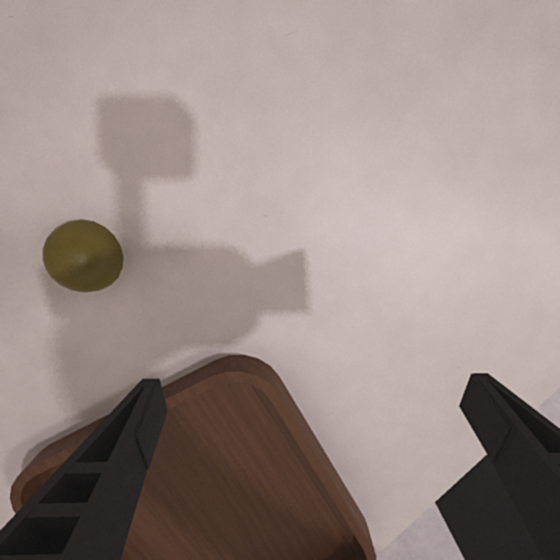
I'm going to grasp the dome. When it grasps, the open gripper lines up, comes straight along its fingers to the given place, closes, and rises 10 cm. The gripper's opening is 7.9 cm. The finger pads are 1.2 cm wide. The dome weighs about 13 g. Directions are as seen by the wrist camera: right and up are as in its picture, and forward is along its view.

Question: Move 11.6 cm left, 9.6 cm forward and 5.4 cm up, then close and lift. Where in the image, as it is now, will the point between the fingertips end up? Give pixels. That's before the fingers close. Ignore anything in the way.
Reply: (85, 234)

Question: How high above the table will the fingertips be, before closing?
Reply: 1.6 cm

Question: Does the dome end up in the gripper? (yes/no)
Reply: no

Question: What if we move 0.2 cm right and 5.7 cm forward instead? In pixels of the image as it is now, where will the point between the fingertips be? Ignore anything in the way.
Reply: (305, 348)

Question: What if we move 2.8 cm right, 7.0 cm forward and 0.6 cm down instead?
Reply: (359, 355)

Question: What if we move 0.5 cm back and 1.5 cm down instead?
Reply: (317, 461)

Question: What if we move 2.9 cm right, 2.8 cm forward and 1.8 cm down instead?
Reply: (391, 417)
